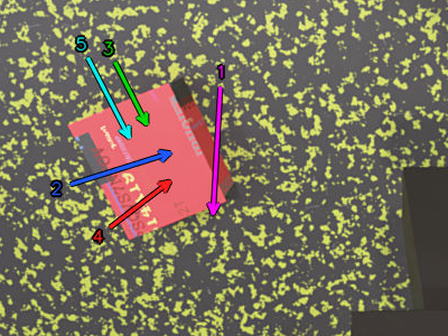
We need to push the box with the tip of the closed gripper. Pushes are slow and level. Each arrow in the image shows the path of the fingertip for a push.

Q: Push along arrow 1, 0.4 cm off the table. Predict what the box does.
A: It slides, and turns clockwise by about 25° (seen from above).

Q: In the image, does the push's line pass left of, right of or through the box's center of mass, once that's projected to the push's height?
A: Right of it

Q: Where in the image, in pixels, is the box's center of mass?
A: (156, 157)

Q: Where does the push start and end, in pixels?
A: From (220, 88) to (213, 213)
